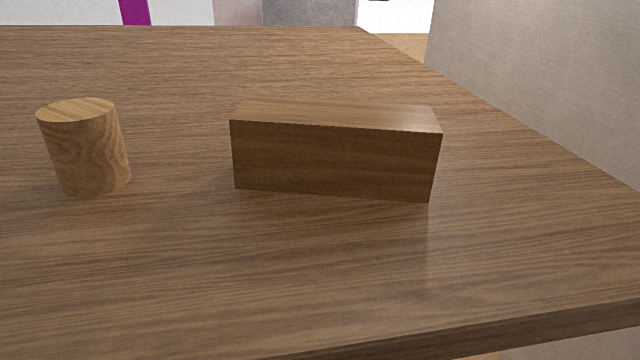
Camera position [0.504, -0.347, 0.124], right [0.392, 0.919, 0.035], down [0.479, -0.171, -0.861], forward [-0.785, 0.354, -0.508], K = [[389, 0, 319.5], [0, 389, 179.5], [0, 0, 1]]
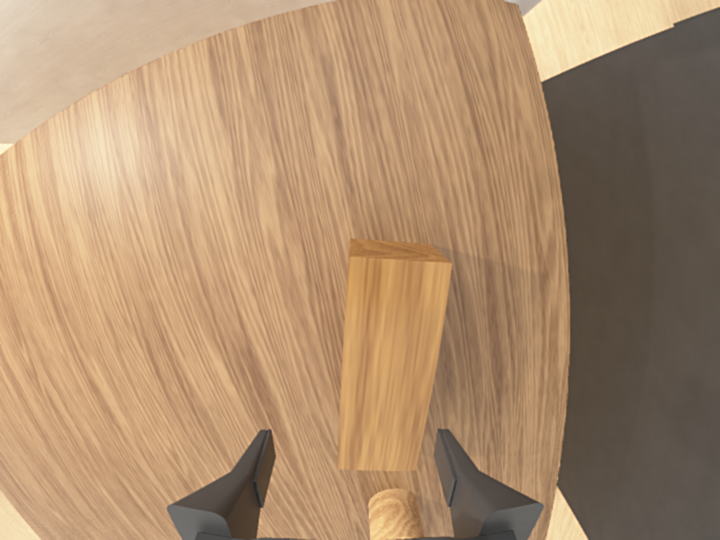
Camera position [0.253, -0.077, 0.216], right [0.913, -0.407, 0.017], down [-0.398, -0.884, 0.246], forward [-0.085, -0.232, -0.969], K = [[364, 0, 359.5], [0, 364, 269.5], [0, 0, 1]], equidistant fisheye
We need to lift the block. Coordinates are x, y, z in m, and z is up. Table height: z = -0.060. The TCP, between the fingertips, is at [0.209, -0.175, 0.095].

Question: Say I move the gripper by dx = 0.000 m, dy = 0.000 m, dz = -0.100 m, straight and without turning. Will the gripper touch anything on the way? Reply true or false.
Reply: true

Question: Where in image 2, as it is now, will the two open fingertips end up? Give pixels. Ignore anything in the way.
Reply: [302, 344] and [406, 344]

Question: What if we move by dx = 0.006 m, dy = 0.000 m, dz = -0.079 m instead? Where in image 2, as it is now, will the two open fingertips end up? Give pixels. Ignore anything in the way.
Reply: [305, 356] and [418, 355]

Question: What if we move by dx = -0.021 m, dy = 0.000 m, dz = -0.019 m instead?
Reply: [245, 429] and [387, 433]

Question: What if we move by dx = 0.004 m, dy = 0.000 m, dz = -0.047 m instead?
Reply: [295, 384] and [425, 383]

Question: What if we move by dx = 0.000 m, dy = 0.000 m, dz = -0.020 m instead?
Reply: [281, 416] and [427, 416]

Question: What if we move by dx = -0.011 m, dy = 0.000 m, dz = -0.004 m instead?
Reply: [255, 442] and [410, 444]

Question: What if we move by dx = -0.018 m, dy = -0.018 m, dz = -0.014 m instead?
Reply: [266, 459] and [406, 460]

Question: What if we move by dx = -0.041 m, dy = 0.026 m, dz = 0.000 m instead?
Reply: [171, 419] and [323, 432]

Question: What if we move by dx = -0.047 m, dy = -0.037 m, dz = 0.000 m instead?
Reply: [236, 510] and [370, 517]
